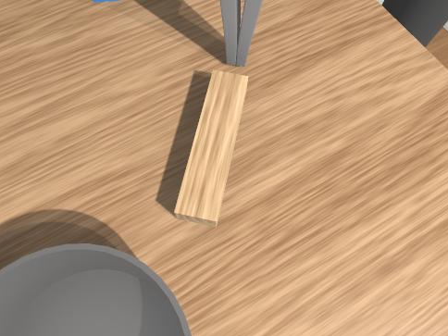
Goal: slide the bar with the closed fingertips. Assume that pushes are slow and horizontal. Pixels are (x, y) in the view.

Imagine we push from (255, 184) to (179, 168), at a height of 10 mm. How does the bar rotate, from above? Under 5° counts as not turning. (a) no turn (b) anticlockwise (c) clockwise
c
